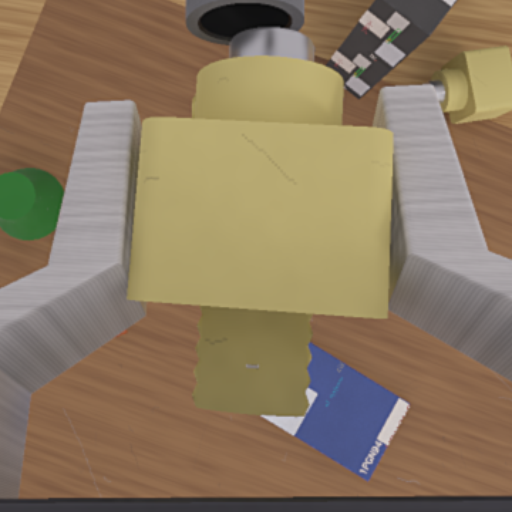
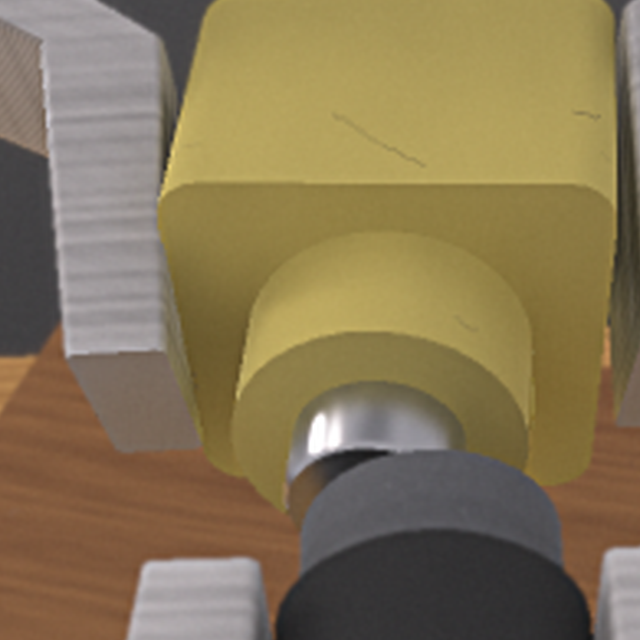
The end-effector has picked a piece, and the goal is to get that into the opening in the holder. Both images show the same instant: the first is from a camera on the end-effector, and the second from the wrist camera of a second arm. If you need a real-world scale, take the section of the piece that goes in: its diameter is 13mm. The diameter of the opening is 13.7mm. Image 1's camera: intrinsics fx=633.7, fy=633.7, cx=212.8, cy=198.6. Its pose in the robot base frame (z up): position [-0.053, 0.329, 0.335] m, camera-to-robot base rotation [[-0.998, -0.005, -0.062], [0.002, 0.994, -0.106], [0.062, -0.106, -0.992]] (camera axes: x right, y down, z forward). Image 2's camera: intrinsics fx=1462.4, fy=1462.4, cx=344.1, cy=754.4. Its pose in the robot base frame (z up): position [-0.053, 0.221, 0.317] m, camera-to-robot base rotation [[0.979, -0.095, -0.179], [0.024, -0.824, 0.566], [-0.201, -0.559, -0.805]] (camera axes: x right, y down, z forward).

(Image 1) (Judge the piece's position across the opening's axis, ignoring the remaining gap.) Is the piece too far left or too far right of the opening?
right

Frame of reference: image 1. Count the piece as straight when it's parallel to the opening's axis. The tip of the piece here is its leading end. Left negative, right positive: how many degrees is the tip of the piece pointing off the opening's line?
4.3°

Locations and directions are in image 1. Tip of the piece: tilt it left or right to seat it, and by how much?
Left by 4.3°

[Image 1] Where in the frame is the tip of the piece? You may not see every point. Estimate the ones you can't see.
(272, 44)

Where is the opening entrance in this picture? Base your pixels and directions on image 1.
(244, 23)

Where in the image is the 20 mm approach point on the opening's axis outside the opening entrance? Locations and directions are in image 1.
(246, 150)

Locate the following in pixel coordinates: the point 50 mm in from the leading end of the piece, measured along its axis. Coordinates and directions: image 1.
(251, 379)

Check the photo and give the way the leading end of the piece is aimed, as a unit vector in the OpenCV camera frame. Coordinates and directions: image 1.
[0.07, -0.99, 0.14]

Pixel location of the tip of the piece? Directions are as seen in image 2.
(372, 509)

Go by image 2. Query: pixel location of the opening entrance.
(430, 541)

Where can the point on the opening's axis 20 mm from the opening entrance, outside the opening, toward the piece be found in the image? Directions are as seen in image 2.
(426, 344)

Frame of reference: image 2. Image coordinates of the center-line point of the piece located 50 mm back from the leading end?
(417, 87)

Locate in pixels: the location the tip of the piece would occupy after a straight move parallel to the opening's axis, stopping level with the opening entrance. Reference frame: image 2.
(372, 545)

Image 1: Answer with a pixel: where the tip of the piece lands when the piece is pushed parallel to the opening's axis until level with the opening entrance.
(271, 23)
